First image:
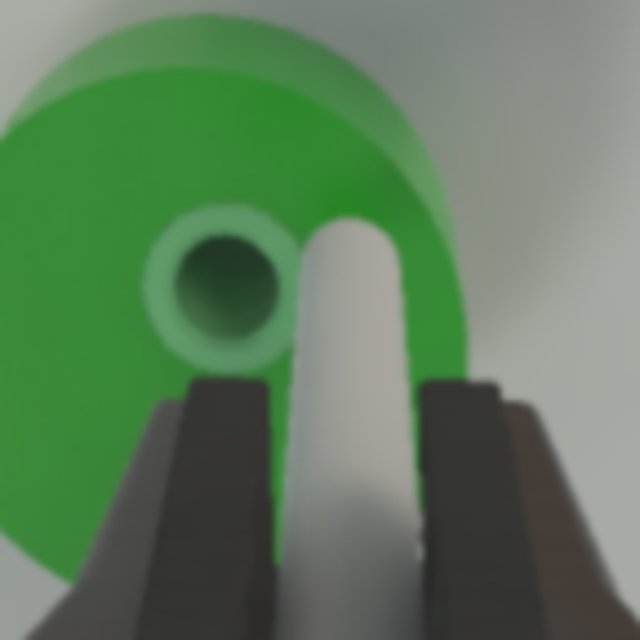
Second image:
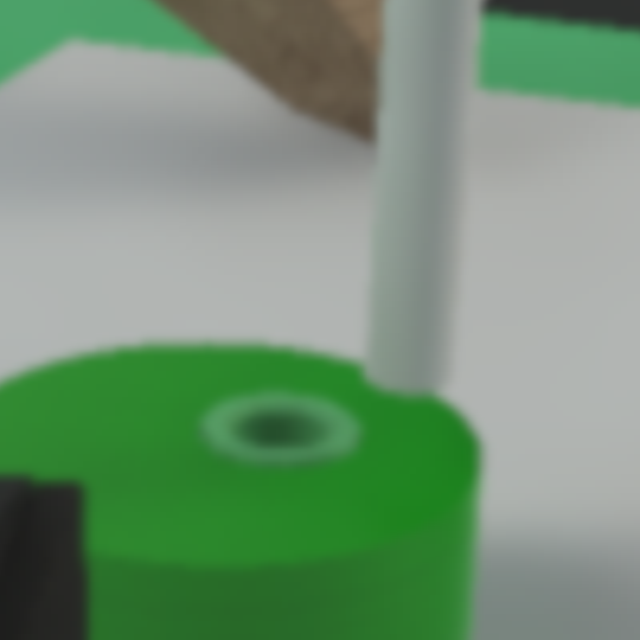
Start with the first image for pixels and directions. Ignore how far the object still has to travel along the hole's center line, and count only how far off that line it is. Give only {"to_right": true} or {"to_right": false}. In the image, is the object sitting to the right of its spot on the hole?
{"to_right": true}
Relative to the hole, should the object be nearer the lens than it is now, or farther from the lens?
Farther
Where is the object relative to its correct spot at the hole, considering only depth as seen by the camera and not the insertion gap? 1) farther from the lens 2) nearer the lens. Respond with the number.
2
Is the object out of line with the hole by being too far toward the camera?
Yes
